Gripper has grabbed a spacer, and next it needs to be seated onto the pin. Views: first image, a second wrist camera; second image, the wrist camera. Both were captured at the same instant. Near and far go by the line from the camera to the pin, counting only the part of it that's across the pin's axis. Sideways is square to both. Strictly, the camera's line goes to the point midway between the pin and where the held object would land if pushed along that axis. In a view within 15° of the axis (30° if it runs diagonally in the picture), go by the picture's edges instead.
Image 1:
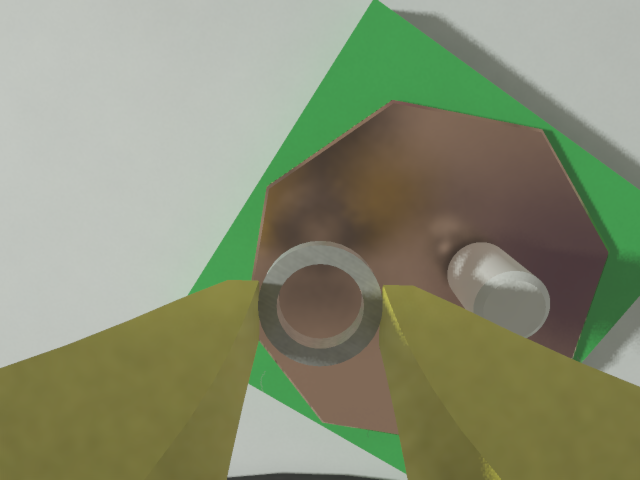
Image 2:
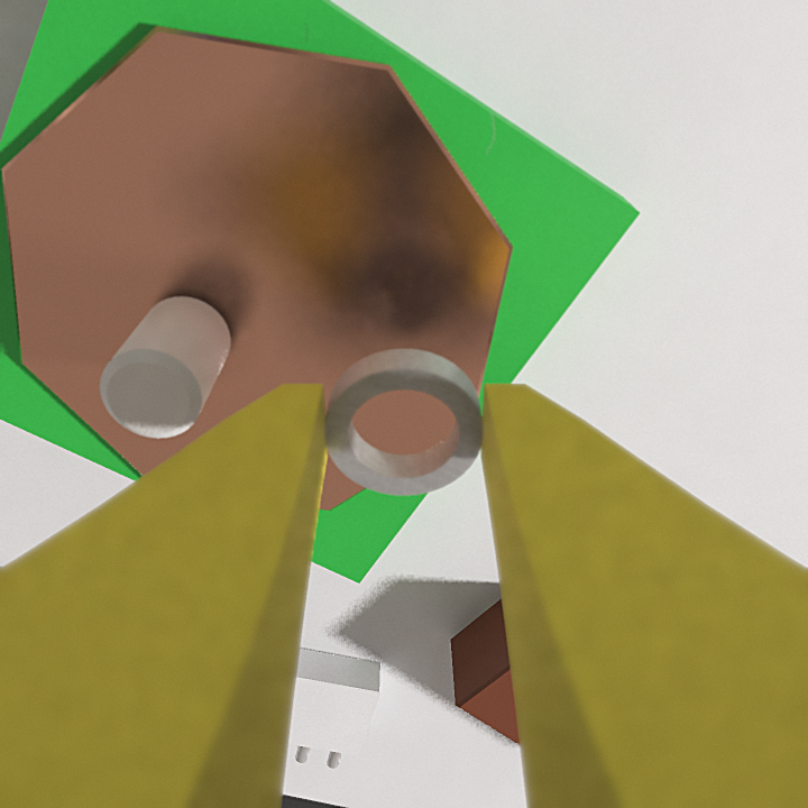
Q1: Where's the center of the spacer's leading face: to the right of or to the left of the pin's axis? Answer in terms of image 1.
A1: Left
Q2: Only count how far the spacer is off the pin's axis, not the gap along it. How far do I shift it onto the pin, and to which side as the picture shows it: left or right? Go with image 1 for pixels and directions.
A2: 30.2 mm to the right
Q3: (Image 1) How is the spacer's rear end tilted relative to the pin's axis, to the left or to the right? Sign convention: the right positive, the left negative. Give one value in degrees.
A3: 3
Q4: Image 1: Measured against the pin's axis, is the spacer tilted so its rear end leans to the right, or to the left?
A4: Right
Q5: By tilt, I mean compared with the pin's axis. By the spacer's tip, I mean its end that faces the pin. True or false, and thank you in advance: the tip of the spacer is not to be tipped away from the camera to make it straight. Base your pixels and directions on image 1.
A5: True
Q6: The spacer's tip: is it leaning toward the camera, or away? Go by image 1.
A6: away
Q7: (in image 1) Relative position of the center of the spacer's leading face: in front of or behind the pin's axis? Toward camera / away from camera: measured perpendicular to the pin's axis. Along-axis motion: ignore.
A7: In front
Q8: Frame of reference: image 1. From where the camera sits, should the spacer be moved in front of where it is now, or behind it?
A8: behind
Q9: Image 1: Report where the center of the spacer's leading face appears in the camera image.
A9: (320, 298)
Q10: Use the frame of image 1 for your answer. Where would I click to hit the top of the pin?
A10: (514, 310)
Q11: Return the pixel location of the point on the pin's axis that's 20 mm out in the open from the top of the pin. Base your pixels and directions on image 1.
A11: (565, 364)
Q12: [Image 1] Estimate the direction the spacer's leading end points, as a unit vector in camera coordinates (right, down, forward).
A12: [0.00, -0.15, 0.99]
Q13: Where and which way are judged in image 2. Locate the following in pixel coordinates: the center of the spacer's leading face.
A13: (403, 413)
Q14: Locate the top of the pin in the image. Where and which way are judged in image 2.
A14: (148, 399)
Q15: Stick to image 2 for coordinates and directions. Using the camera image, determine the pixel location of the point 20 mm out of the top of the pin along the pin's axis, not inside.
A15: (96, 481)
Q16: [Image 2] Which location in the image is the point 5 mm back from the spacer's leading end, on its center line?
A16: (404, 435)
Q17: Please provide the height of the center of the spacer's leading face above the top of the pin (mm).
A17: 1.2 mm
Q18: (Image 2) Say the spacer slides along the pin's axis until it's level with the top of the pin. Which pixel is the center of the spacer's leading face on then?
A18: (403, 409)
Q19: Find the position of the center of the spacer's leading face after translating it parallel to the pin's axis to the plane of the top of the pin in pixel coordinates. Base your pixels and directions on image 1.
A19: (320, 296)
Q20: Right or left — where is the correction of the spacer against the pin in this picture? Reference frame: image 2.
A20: Left
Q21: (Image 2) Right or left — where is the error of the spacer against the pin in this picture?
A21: Right
